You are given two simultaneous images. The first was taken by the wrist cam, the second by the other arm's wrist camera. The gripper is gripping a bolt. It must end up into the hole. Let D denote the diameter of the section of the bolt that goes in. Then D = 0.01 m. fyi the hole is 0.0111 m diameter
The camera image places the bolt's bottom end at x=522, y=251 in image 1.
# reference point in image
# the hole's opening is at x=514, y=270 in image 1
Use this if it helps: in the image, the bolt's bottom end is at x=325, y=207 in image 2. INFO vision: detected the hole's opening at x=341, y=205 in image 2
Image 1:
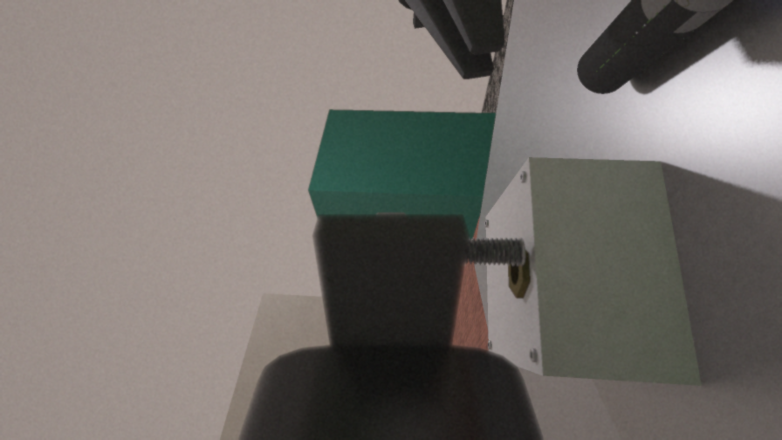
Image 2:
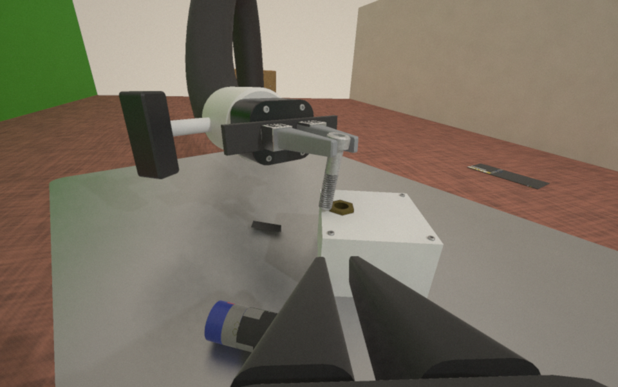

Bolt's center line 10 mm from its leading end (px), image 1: x=492, y=251
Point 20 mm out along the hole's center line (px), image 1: x=461, y=267
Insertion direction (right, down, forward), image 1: [1.00, 0.04, -0.06]
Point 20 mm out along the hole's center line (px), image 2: x=344, y=180
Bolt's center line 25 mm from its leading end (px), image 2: x=331, y=175
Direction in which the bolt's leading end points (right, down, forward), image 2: [-0.15, 0.90, 0.41]
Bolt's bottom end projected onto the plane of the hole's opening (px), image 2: x=324, y=207
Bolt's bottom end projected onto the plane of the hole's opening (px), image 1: x=524, y=251
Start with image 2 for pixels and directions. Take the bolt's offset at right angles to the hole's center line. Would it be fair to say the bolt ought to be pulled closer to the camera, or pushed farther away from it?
pushed
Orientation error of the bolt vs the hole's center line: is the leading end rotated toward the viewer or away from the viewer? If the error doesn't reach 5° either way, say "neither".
neither
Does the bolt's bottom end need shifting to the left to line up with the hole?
No
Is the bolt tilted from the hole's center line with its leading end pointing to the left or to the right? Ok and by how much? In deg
6° left
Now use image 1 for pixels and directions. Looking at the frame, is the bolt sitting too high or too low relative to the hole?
Too high
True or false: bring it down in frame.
True
